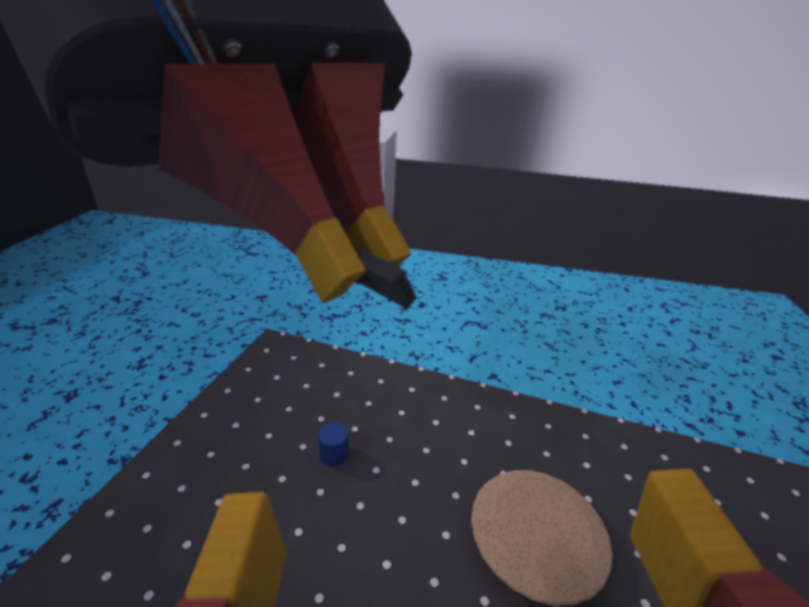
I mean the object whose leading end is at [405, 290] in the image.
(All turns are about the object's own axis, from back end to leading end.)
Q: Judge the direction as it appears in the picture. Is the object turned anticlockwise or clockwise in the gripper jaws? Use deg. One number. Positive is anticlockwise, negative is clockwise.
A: 29.4
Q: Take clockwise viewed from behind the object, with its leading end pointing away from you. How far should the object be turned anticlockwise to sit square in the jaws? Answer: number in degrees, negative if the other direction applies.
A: 29.4
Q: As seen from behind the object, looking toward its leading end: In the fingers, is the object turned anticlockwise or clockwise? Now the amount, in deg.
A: Clockwise, 29.4°
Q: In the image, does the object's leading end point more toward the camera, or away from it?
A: Toward
